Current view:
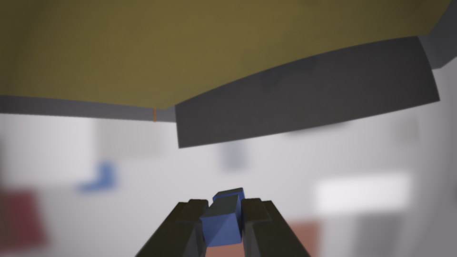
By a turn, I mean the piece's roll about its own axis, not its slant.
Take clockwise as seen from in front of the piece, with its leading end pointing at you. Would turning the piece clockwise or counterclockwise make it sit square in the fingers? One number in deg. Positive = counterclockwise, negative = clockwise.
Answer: 10
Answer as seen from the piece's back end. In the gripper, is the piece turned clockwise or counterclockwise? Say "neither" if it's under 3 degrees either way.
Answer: Counterclockwise
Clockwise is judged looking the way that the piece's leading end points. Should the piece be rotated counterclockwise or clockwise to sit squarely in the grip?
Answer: Clockwise
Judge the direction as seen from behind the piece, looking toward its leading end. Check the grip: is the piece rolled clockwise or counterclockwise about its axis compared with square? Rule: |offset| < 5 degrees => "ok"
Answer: Counterclockwise
